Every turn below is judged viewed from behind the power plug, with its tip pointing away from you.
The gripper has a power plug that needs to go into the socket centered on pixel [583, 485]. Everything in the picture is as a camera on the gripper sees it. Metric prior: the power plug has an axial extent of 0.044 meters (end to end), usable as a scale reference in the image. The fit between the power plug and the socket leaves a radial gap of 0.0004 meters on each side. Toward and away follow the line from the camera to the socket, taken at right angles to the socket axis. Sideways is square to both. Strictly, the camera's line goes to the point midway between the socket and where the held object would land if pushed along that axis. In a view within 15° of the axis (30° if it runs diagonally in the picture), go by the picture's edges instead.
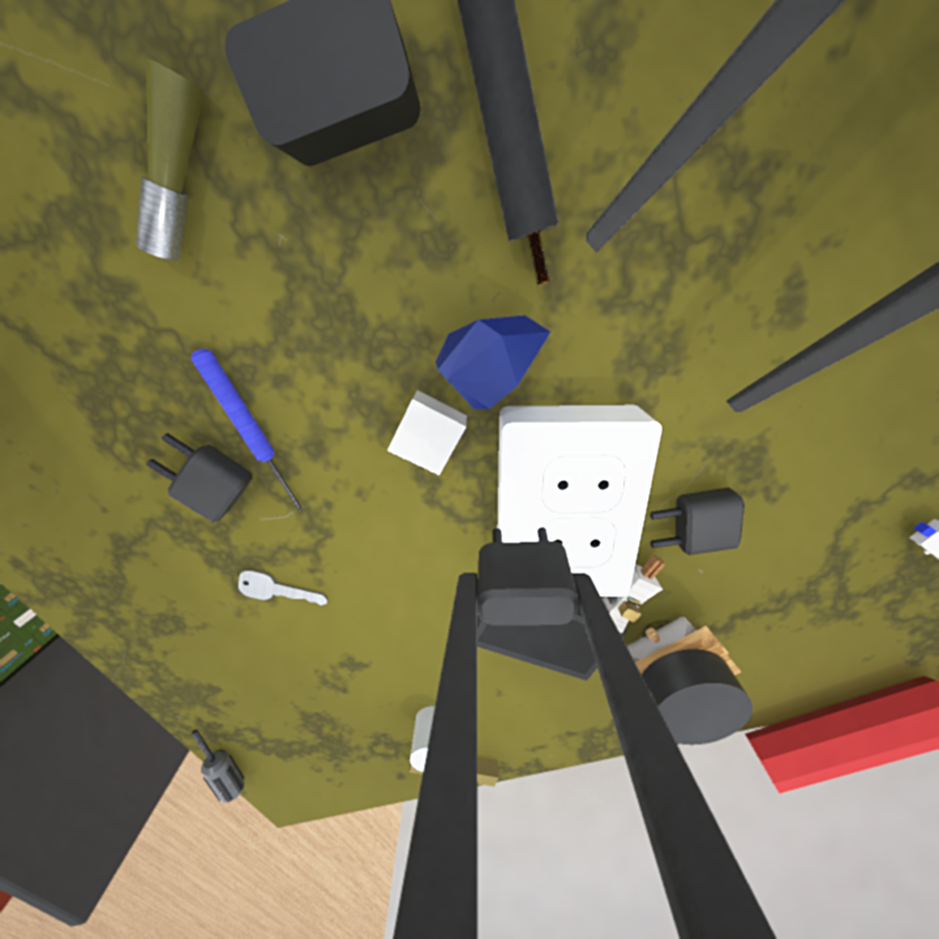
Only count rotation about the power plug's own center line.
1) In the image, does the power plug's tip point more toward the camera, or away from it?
away
